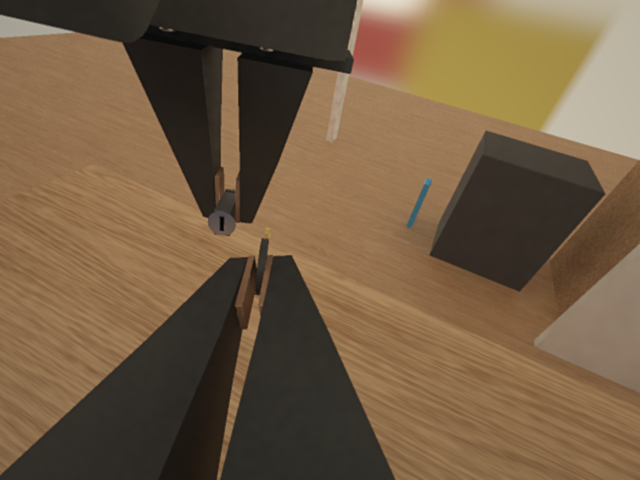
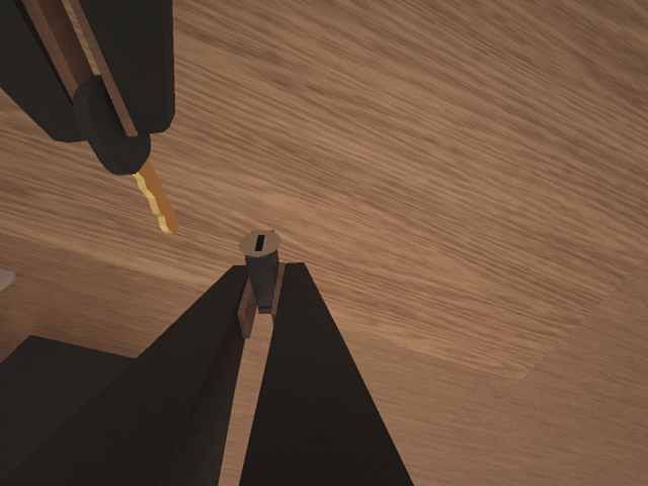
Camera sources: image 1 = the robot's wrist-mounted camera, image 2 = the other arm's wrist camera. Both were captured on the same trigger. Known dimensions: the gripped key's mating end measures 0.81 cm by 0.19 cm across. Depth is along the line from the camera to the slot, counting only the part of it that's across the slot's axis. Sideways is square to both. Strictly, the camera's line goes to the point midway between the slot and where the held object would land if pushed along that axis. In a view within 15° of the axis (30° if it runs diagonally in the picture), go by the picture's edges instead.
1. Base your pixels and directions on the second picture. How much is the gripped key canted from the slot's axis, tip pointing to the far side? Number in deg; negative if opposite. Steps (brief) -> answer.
If it were straight, the gripped key would be seen about 58° from end-on
It's seen about 55° from end-on
Its tail end leans 58 - 55 = 3° to the near side, so its tip points to the far side
Answer: +3

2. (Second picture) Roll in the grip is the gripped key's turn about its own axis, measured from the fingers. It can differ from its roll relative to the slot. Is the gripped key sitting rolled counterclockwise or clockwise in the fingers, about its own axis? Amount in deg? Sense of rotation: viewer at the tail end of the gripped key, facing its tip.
Clockwise, 11°

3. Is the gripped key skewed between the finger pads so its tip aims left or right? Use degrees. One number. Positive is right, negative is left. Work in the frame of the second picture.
+3

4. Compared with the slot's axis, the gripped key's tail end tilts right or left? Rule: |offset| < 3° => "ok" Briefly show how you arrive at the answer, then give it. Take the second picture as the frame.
Tip at [173, 231]
30 mm back along its center line: [123, 137]
If it were straight, that would be at [132, 133]
The difference has a component of 8.8 px left
At about 4.59 px/mm, that's 8.8 / 4.59 = 1.9 mm
Its tail end leans asin(1.9 / 30) = 4° that way, so its tip points right
Answer: Left
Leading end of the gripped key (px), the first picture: [267, 230]
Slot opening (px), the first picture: [221, 223]
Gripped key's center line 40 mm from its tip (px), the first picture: [260, 276]
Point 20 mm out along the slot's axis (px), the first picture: [211, 244]
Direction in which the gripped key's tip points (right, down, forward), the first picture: [-0.08, -0.45, 0.89]
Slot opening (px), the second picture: [260, 242]
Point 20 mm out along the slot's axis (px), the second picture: [249, 190]
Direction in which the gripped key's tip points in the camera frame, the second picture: [0.07, 0.72, 0.69]
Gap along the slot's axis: 10.2 mm
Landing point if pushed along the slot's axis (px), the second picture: [183, 256]
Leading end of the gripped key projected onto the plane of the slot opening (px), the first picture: [269, 221]
